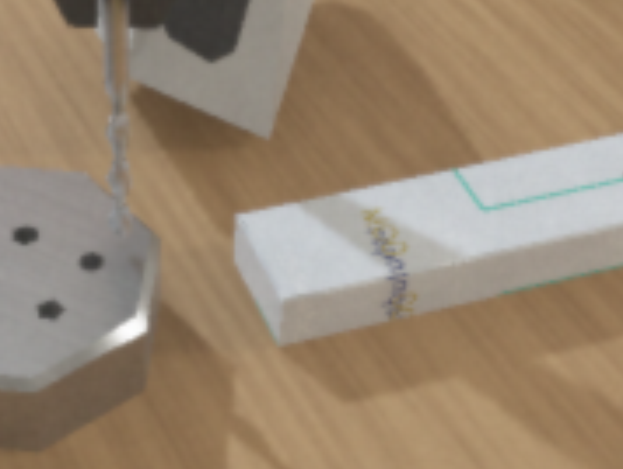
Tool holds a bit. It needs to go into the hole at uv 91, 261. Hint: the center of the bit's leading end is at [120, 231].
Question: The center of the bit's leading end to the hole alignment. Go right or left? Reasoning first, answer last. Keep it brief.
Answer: Bottom at [120, 231], hole at [91, 261]
Gap along the axis ≈ 3.5 mm
Pushed straight in, it lands at [120, 246]
Its miss has a component of 29.2 px right
Scale that way ≈ 5.75 px/mm
Offset = 29.2 / 5.75 = 5.1 mm
=> left
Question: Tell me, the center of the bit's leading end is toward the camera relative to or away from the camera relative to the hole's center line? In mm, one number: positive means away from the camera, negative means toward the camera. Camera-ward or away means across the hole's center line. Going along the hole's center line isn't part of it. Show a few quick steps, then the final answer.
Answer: Bottom at [120, 231], hole at [91, 261]
Gap along the axis ≈ 3.5 mm
Pushed straight in, it lands at [120, 246]
Its miss has a component of 14.9 px away from the camera
Scale that way ≈ 3.98 px/mm
Offset = 14.9 / 3.98 = 3.7 mm
=> +3.7
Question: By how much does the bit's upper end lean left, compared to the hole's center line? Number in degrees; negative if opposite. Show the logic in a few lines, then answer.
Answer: Bottom at [120, 231]
30 mm back along its center line: [117, 97]
If it were straight, that would be at [117, 92]
The difference has a component of 0.5 px left
At about 6.35 px/mm, that's 0.5 / 6.35 = 0.1 mm
Its upper end leans asin(0.1 / 30) = 0° that way
=> 0
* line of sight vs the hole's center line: 46°
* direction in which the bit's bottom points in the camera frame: [0.02, 0.68, 0.73]
